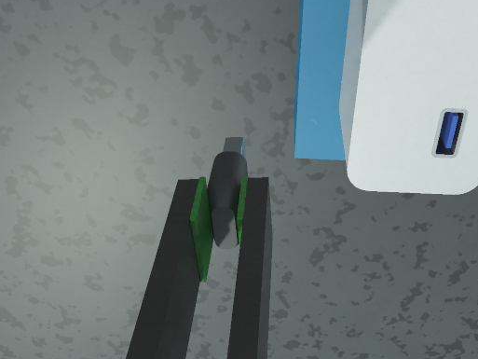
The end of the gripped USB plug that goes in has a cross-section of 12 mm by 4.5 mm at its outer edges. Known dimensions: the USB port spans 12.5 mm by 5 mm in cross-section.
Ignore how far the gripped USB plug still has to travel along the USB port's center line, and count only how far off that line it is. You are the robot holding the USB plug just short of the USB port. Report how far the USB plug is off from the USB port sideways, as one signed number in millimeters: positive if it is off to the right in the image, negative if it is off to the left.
-54 mm
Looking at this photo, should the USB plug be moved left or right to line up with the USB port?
It should be moved right.
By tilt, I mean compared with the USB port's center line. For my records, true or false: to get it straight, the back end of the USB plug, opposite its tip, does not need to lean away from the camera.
False
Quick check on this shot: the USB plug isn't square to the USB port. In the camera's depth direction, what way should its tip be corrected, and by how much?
Toward the camera, 4°
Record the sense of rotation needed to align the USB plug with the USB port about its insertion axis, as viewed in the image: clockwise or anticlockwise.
clockwise
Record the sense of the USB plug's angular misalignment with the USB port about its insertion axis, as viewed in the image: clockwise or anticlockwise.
anticlockwise
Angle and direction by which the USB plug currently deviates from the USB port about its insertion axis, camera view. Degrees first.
5° counterclockwise
